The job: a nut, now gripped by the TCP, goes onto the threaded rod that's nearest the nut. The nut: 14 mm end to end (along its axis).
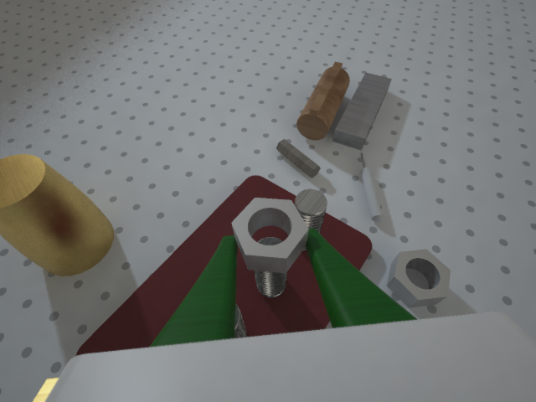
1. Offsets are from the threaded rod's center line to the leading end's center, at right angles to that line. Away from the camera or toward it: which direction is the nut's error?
Away from the camera.
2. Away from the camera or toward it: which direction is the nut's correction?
Toward the camera.
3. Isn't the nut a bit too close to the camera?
No
